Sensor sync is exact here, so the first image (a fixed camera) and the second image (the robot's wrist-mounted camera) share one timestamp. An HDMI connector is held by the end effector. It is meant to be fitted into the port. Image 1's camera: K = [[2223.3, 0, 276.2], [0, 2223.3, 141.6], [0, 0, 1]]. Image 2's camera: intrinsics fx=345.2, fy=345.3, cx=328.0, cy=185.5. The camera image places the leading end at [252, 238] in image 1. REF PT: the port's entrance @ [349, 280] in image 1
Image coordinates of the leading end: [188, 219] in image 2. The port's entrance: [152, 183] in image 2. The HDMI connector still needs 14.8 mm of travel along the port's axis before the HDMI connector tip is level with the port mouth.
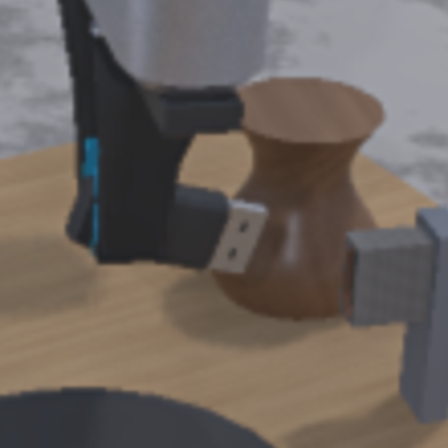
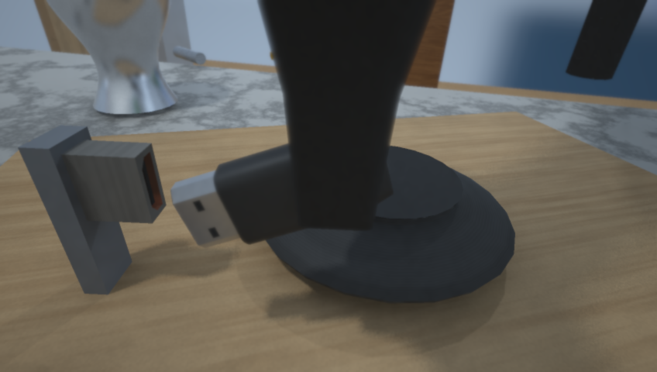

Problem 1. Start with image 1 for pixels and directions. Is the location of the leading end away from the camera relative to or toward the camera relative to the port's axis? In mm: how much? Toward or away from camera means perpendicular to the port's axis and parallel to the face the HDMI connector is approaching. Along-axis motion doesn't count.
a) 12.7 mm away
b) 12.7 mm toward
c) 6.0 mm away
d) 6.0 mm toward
a
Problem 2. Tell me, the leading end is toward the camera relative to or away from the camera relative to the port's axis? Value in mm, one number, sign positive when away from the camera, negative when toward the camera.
12.7
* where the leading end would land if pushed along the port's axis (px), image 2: [110, 215]
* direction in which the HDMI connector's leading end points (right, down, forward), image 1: [0.84, 0.17, 0.51]
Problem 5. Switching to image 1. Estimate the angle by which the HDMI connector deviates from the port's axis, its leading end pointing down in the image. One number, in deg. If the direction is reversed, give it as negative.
13
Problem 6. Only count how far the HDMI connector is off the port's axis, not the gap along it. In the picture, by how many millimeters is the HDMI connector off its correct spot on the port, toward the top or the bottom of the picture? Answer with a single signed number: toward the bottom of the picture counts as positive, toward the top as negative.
-10.2 mm
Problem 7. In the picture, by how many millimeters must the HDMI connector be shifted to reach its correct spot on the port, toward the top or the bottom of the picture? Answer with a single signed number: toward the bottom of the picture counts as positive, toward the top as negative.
+10.2 mm
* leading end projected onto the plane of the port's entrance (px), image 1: [323, 231]
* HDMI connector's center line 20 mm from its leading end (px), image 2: [288, 189]
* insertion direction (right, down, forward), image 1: [0.95, -0.08, 0.31]
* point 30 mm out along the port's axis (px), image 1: [201, 296]
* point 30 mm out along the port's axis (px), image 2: [280, 189]
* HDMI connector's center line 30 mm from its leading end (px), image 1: [118, 215]
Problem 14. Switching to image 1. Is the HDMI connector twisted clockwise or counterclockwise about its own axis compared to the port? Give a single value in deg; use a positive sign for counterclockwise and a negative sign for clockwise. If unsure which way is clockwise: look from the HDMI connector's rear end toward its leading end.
-2
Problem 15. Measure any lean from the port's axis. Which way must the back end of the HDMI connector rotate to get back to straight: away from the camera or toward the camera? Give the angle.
Away from the camera, 15°
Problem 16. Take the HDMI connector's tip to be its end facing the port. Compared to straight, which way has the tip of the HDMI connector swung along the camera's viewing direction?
Away from the camera
